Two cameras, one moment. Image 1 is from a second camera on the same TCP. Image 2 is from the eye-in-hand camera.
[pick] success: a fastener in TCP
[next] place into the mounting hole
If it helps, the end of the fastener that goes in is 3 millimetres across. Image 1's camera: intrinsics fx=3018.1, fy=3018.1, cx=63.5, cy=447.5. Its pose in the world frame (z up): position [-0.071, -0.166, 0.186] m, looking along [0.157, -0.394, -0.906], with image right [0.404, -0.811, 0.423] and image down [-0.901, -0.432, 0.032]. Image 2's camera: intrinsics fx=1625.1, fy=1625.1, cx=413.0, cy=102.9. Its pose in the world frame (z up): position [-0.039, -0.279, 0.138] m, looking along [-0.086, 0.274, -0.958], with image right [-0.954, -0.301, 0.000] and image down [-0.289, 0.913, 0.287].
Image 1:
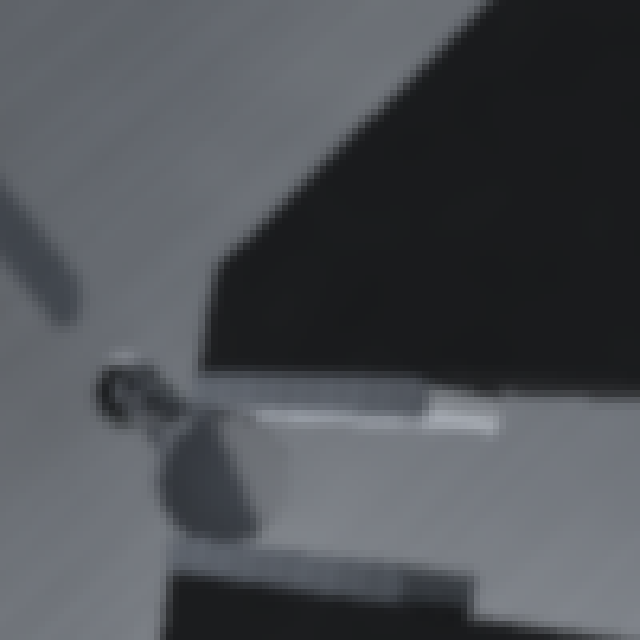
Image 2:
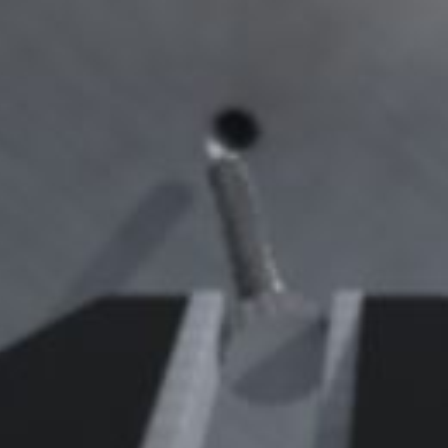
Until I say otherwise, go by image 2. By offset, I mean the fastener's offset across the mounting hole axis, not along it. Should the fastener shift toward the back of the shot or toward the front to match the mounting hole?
Toward the front
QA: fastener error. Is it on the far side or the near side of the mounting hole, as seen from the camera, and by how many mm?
Far side, 1.4 mm
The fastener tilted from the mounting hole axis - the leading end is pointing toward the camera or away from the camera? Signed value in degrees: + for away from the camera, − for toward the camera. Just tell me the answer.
-7
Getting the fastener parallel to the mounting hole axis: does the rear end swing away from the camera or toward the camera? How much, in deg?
Toward, 7 degrees
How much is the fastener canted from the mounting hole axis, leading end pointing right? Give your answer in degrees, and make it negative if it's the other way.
-17
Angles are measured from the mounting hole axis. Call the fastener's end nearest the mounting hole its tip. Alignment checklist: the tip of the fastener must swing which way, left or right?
right
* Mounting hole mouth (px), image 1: [126, 390]
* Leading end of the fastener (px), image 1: [137, 386]
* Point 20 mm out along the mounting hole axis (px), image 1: [287, 396]
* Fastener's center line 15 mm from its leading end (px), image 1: [192, 446]
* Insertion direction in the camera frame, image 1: [-0.42, -0.03, 0.91]
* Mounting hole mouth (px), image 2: [233, 134]
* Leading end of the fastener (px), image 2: [226, 170]
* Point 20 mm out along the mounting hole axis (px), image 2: [199, 230]
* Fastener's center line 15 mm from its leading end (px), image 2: [259, 288]
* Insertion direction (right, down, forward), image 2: [0.00, -0.29, 0.96]
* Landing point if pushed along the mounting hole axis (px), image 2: [233, 152]
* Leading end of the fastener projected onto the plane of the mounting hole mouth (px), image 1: [105, 385]
